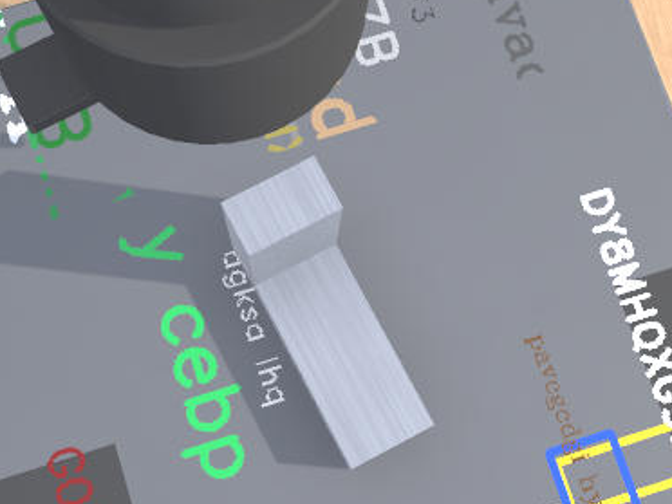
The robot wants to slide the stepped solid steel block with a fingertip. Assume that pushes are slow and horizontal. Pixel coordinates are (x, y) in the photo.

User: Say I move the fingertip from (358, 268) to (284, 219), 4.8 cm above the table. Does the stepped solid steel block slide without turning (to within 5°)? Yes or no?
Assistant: No
